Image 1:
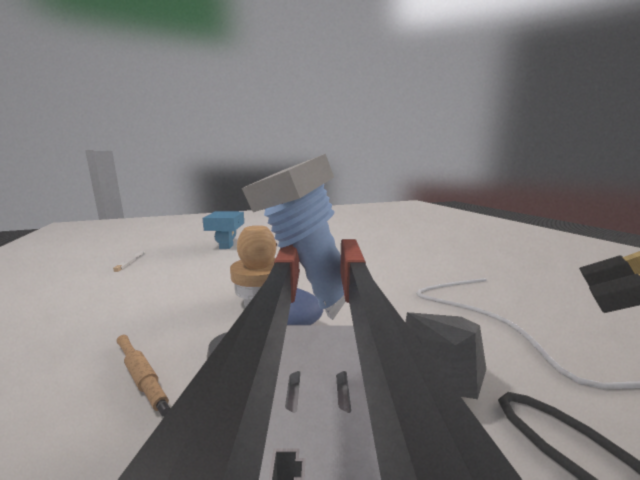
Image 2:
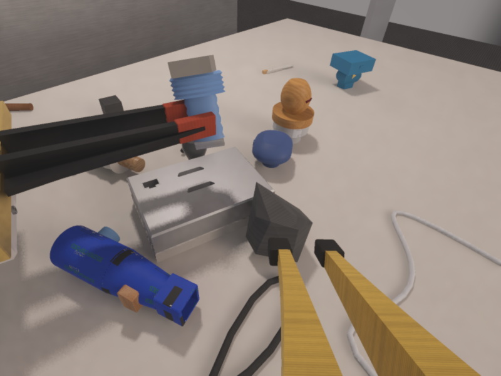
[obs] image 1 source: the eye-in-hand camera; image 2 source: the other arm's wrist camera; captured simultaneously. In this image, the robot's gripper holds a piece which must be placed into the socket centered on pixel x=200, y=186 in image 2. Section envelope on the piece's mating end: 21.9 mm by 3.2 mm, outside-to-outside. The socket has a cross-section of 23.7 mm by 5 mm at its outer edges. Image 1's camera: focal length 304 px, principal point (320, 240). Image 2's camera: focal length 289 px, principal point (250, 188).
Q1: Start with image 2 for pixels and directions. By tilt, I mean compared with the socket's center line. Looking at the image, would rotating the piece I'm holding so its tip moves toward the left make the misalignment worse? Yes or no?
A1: No
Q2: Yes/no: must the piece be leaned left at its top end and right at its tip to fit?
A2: no
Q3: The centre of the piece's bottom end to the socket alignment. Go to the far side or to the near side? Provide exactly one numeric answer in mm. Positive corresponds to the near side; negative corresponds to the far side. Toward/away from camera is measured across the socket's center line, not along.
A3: 4.9
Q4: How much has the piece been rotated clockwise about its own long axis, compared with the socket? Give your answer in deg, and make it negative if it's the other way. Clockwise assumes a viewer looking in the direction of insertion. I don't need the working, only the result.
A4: 30
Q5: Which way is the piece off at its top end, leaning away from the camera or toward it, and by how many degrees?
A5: Away from the camera, 20°
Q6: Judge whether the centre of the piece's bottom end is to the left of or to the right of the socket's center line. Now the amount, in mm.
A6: Right, 9.9 mm
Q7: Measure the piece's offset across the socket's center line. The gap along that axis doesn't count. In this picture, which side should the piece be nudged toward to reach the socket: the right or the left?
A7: It should be nudged toward the left.
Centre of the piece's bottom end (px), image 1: (340, 304)
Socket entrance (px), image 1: (343, 390)
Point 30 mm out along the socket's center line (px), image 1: (344, 327)
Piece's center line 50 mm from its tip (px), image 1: (295, 196)
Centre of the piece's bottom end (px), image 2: (210, 147)
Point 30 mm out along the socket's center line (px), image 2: (197, 156)
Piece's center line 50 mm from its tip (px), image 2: (195, 75)
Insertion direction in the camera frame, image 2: [-0.05, 0.73, 0.68]
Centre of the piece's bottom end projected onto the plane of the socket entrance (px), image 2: (212, 181)
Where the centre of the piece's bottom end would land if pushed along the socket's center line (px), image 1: (339, 372)
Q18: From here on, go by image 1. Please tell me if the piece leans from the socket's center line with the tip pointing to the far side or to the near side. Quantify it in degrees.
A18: Far side, 3°
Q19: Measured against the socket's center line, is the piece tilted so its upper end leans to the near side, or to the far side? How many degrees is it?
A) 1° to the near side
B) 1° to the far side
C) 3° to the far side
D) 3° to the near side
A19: D
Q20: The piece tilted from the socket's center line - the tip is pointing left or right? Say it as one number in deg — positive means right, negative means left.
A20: 21
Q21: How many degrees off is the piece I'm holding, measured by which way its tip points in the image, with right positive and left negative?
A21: 21°
